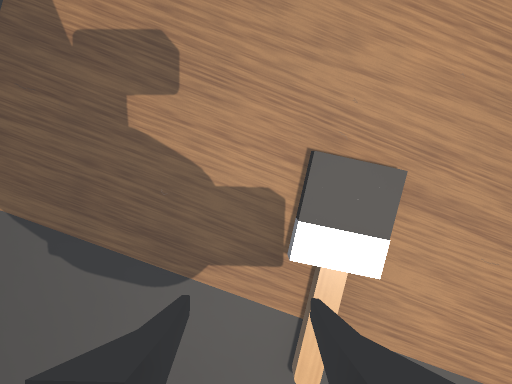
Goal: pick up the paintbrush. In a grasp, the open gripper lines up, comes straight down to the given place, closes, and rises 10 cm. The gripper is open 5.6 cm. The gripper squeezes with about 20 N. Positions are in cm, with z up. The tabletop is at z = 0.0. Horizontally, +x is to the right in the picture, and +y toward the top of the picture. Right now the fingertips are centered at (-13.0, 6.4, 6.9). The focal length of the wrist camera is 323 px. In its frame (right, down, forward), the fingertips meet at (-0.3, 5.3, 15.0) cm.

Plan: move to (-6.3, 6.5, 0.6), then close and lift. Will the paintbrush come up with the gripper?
No

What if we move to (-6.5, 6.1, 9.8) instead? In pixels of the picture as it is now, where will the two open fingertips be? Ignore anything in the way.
(347, 343) and (494, 347)

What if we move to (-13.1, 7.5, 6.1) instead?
(189, 274) and (305, 277)
